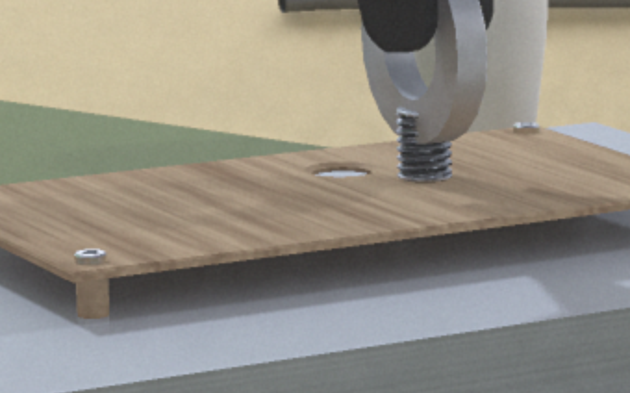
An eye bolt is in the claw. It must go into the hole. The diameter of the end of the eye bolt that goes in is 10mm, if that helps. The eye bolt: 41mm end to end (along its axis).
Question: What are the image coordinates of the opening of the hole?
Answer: [341, 169]

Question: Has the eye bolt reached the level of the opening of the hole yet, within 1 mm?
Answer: yes

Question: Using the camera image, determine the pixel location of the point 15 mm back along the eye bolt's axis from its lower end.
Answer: [423, 93]

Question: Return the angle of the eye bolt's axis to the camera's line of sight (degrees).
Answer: 78

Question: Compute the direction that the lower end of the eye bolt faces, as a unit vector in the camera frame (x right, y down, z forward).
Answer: [-0.03, 0.95, 0.31]

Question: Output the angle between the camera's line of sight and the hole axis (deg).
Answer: 78

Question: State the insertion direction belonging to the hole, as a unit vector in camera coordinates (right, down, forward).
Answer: [-0.02, 0.95, 0.30]

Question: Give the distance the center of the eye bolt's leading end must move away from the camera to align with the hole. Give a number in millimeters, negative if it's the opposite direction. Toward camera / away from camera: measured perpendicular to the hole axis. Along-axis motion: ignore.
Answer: 8.6

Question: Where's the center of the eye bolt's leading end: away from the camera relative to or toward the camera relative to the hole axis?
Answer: toward

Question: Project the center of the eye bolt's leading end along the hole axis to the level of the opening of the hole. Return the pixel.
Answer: [424, 178]
